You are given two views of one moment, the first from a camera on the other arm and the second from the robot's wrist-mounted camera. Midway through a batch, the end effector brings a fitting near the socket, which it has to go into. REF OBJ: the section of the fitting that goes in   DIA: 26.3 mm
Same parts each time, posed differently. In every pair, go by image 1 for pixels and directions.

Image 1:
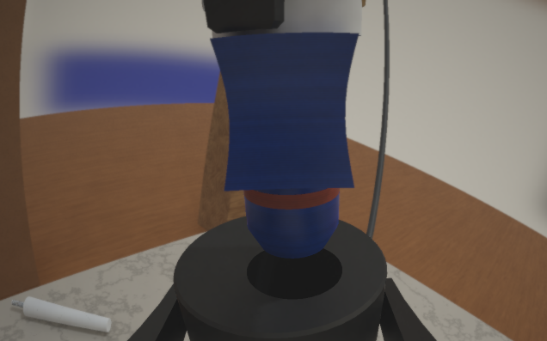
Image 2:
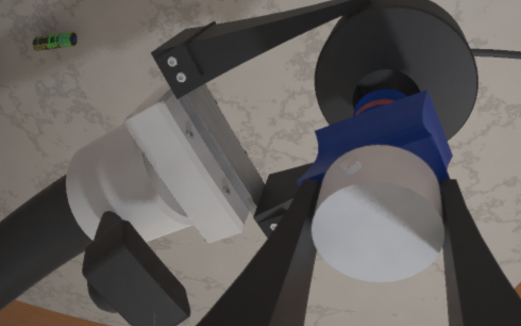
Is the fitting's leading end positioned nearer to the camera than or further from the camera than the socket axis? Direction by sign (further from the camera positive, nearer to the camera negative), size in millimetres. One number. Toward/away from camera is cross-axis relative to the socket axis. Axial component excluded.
0
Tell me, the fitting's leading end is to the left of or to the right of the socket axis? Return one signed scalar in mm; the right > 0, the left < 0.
0

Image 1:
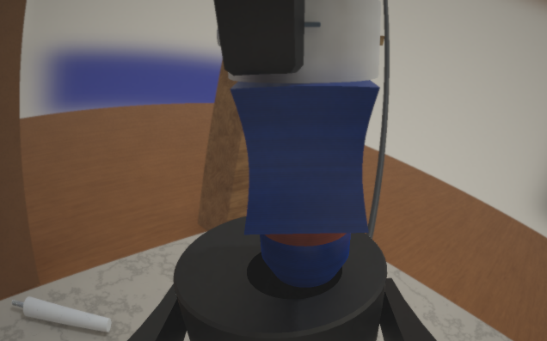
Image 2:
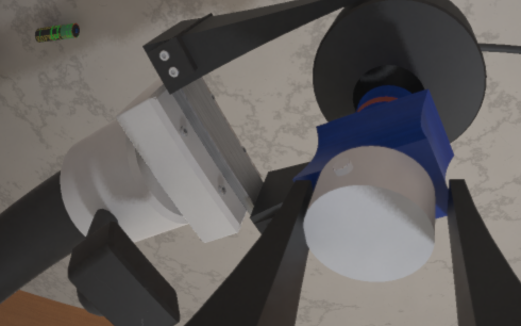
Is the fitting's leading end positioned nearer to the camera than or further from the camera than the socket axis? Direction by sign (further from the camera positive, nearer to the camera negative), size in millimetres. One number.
-1
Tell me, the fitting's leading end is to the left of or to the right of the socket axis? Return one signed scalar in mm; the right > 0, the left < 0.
3

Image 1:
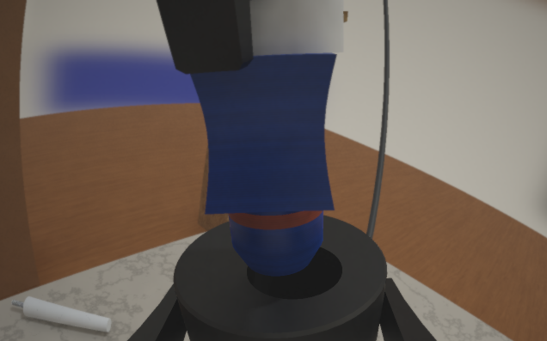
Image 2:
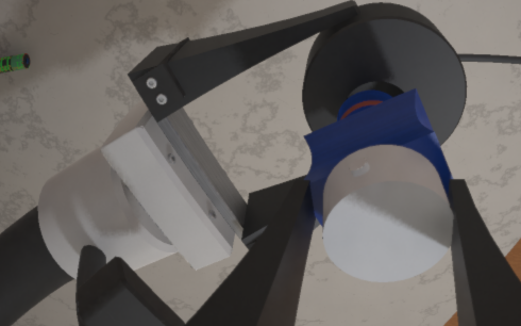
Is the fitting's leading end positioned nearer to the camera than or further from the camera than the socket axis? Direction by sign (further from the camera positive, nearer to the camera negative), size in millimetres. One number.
-2
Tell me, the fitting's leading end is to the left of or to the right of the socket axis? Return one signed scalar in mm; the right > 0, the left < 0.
-5

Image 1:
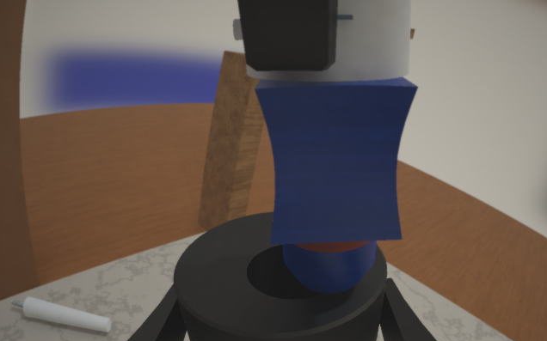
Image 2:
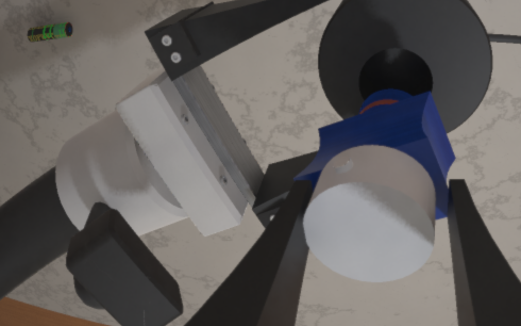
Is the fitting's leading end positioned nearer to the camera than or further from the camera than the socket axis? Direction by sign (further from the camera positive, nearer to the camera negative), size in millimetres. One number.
-5
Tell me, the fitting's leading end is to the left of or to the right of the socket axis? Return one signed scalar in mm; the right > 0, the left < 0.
11
